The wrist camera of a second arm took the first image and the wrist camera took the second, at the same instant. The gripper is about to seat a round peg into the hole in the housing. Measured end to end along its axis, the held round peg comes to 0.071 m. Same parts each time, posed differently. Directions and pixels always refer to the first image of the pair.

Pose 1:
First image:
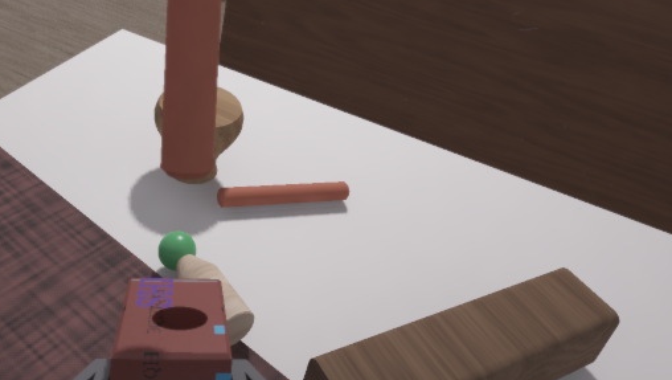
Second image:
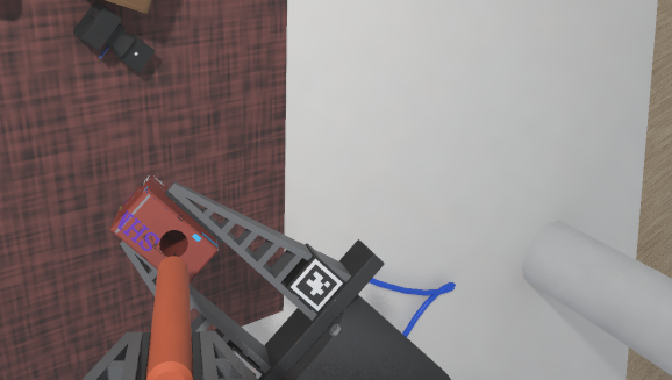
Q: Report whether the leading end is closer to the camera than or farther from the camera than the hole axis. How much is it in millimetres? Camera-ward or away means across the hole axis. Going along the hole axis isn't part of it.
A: 0.0 mm

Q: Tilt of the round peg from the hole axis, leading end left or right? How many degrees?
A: 0°

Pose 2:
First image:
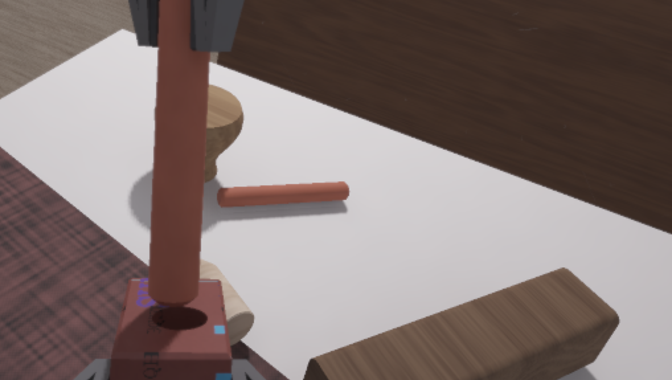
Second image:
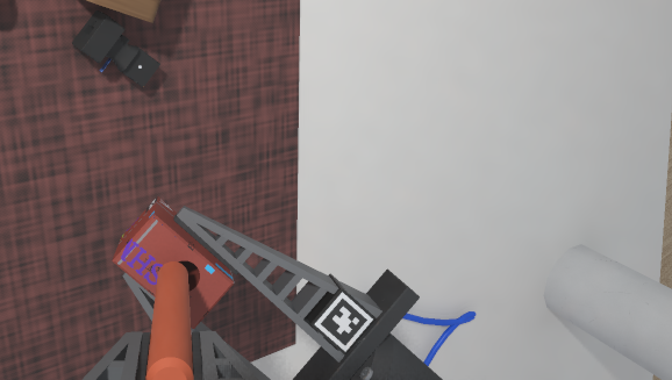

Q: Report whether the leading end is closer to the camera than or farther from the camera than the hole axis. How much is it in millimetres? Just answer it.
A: Farther, 3.5 mm

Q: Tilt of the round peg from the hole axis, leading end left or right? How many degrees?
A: 0°

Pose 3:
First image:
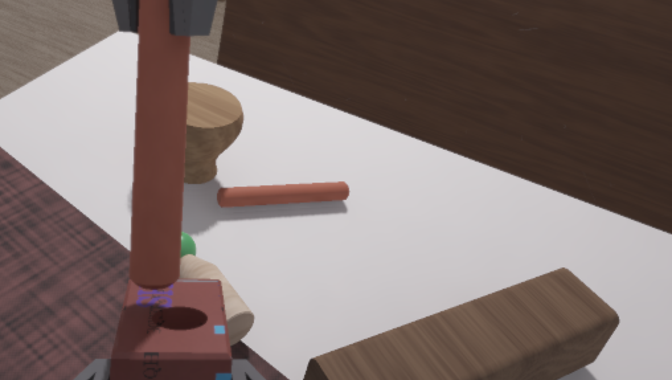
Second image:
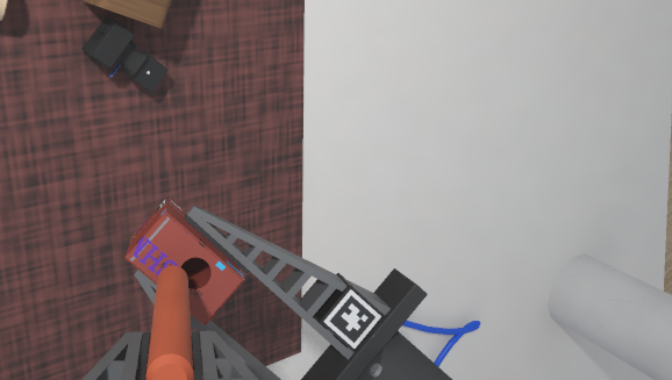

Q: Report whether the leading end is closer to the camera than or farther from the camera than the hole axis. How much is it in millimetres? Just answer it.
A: Farther, 5.3 mm

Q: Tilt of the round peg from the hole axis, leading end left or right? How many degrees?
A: 0°

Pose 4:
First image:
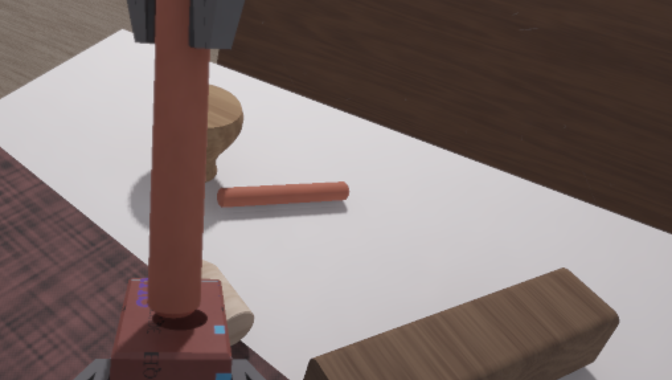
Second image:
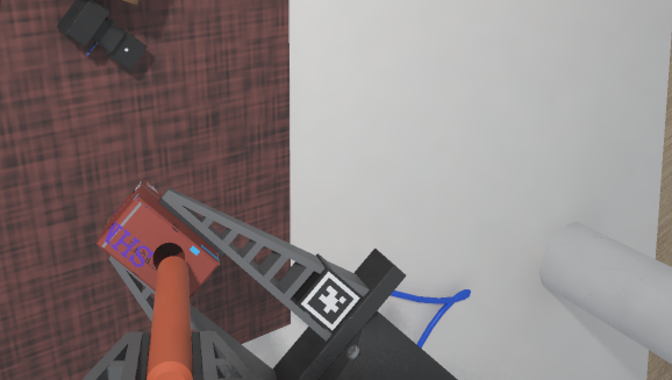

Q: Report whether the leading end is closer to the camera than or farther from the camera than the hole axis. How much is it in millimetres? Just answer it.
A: Closer, 2.9 mm

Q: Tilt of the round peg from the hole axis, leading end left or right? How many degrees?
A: Right, 1°

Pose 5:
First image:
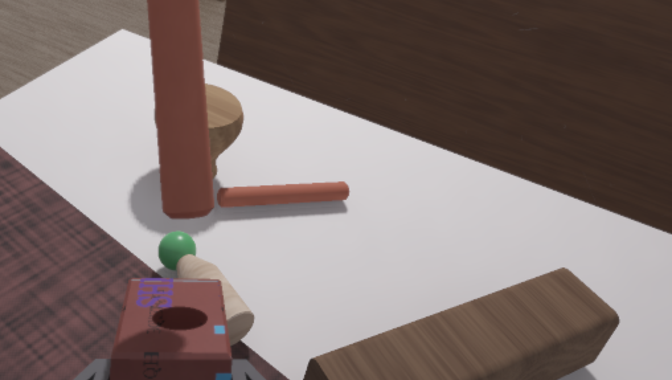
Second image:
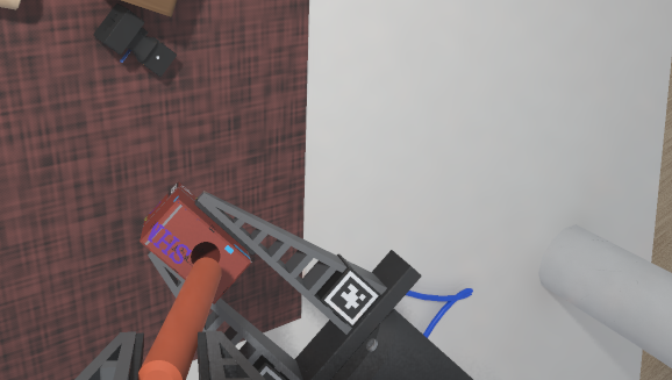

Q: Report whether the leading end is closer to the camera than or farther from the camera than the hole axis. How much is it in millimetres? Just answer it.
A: Farther, 1.3 mm

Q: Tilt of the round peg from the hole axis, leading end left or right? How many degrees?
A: Right, 7°

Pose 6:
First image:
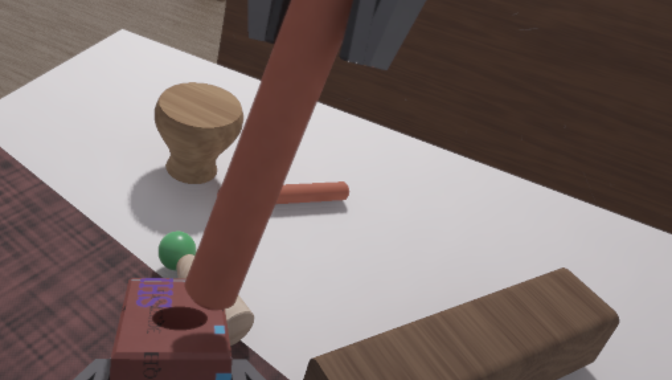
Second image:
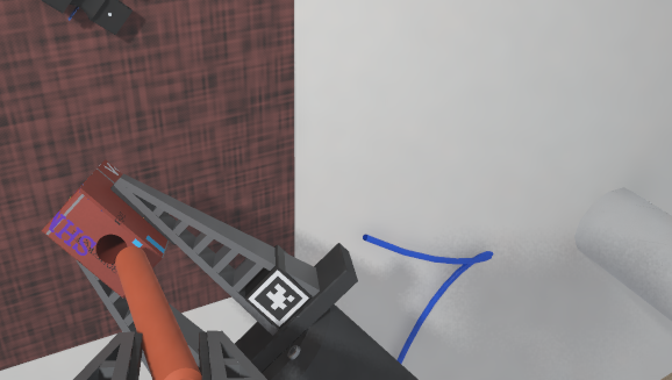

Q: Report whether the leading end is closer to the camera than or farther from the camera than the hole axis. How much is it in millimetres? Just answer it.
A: Closer, 5.7 mm

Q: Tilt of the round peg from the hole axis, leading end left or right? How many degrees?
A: Left, 16°
